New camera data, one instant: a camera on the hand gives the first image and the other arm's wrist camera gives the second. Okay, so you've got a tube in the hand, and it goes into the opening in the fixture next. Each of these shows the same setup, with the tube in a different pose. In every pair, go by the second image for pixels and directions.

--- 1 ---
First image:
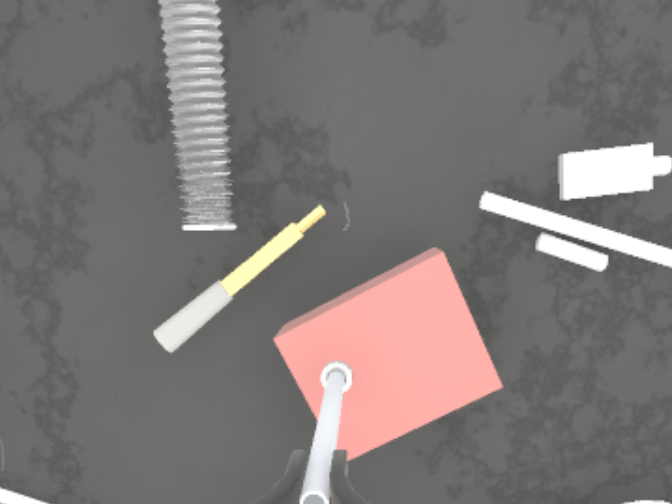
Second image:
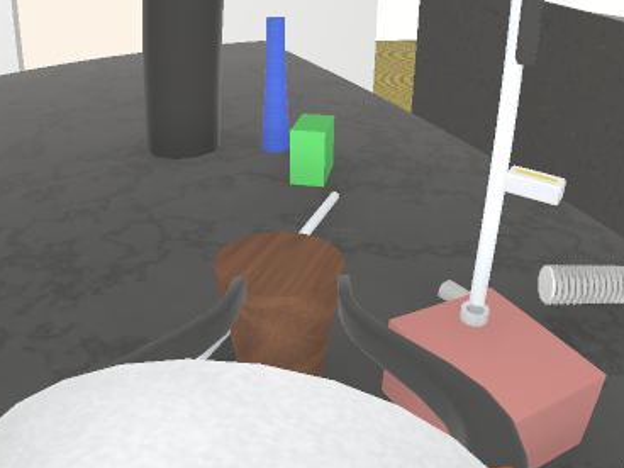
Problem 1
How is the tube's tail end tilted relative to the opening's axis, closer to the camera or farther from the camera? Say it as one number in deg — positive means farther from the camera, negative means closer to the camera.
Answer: -0.2

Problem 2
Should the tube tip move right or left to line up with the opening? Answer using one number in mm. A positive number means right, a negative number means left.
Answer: 0.0

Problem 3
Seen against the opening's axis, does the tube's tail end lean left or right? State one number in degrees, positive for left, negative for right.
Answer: 0.1

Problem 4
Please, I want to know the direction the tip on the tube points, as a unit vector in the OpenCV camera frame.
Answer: [-0.03, 0.83, 0.56]

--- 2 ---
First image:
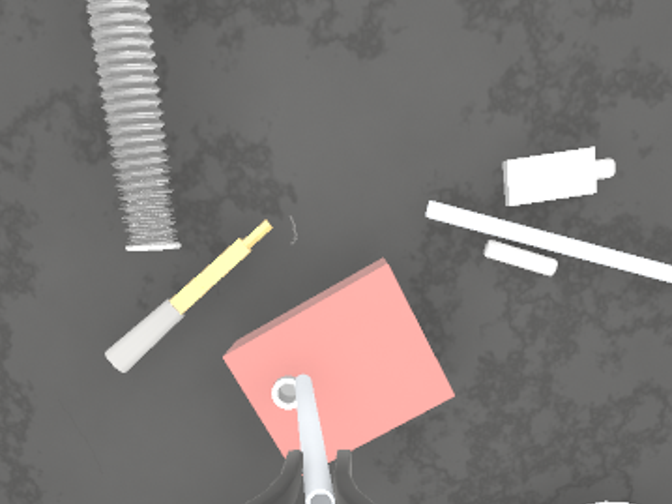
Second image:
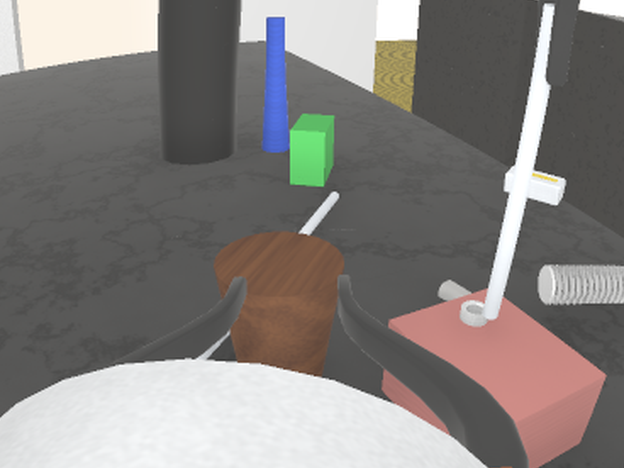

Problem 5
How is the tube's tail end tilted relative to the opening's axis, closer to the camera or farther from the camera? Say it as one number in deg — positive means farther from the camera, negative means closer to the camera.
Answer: -4.8

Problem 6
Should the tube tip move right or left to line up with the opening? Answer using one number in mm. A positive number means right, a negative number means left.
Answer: -6.1

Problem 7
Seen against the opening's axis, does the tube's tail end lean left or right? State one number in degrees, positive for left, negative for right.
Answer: -1.9

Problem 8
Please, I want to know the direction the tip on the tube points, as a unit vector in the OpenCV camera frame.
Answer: [-0.04, 0.77, 0.63]

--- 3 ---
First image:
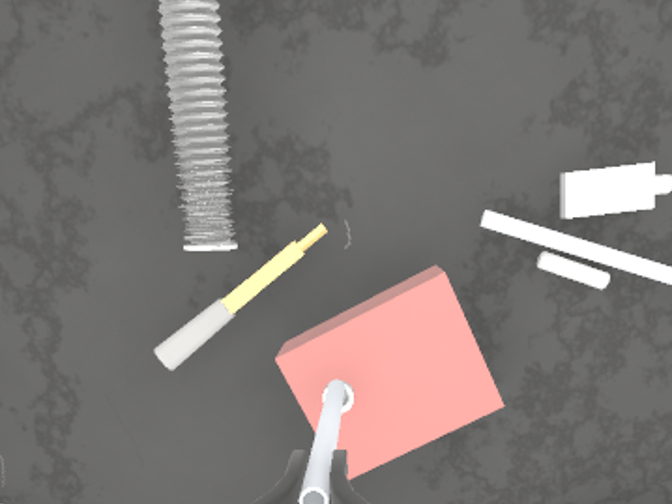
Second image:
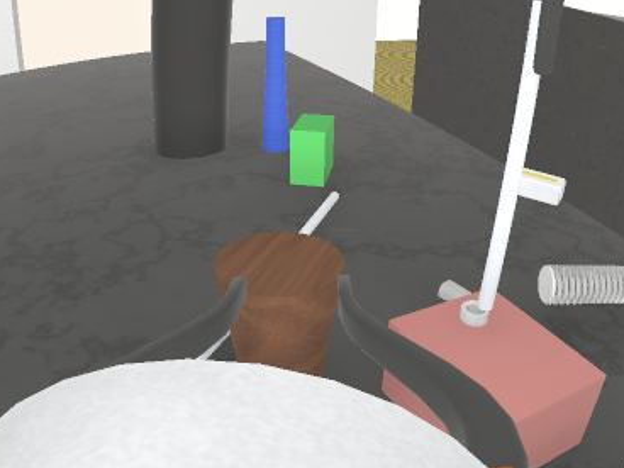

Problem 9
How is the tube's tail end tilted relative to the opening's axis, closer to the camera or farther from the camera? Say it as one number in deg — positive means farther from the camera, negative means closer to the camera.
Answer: 0.7

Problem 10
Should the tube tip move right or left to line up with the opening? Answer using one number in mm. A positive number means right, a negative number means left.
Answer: -3.5

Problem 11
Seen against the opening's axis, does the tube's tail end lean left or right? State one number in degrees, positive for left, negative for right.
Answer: -1.6

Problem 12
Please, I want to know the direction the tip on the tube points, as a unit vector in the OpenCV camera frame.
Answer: [-0.06, 0.83, 0.56]

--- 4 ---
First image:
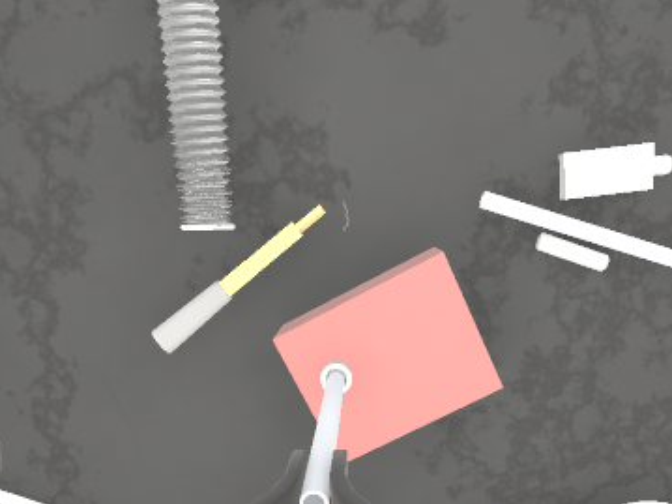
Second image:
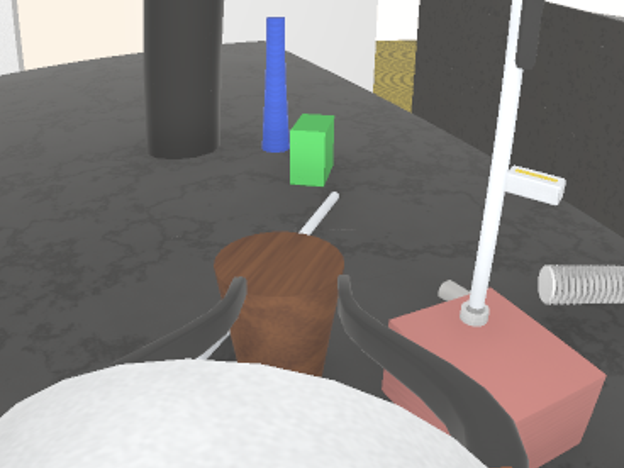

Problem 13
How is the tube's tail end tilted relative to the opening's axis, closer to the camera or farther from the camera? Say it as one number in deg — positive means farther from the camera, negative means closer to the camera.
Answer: 0.0

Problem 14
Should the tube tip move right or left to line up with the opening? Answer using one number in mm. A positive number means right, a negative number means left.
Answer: 0.0

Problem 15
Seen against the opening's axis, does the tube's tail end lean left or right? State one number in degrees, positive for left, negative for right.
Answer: 0.0

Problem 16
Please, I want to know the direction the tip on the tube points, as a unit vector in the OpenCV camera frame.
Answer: [-0.03, 0.83, 0.56]

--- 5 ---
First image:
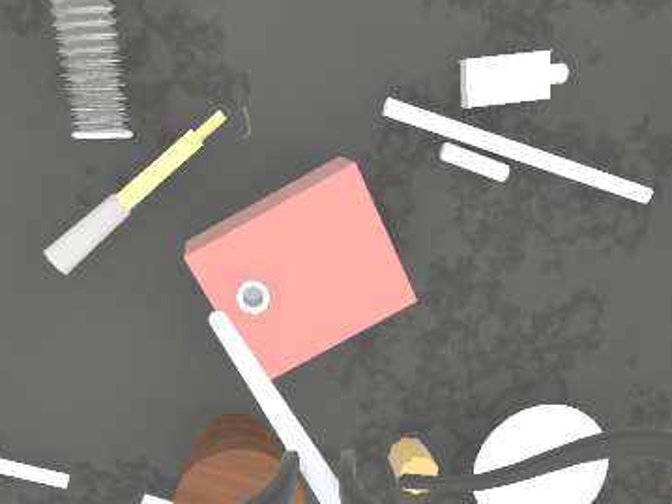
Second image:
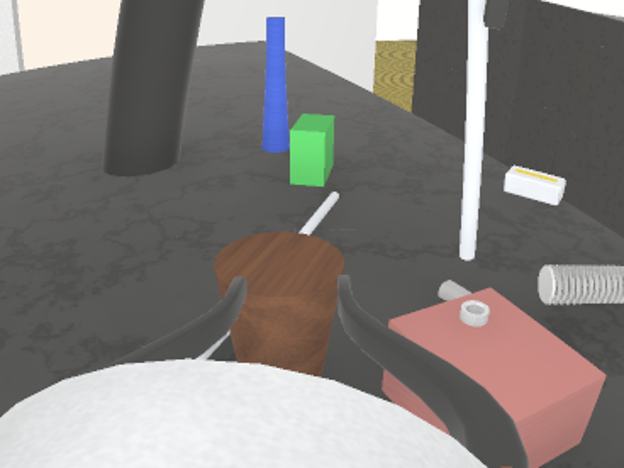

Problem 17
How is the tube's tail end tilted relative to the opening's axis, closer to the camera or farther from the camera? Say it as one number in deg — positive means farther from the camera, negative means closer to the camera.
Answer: -14.6

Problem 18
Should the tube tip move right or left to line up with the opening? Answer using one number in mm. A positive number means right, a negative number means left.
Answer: 7.0

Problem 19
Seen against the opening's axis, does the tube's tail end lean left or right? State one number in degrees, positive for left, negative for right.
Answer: 3.3

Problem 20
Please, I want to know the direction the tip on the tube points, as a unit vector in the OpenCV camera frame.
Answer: [0.09, 0.68, 0.73]

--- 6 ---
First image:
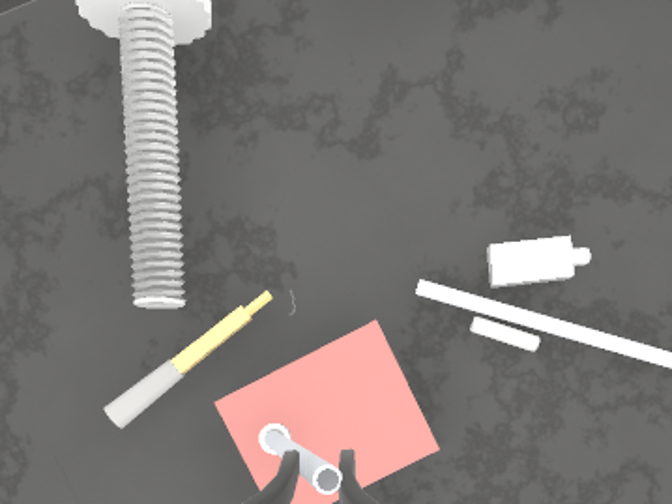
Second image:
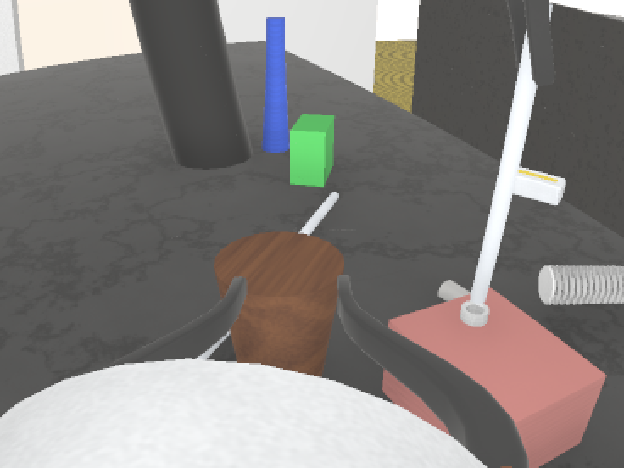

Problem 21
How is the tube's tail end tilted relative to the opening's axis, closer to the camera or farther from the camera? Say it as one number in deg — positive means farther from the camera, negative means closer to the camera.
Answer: -12.7

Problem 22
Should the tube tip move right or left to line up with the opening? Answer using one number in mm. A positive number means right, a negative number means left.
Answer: -0.2

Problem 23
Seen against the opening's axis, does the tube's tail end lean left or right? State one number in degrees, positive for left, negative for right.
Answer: -2.7

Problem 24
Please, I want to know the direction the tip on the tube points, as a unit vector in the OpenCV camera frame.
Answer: [-0.01, 0.68, 0.73]
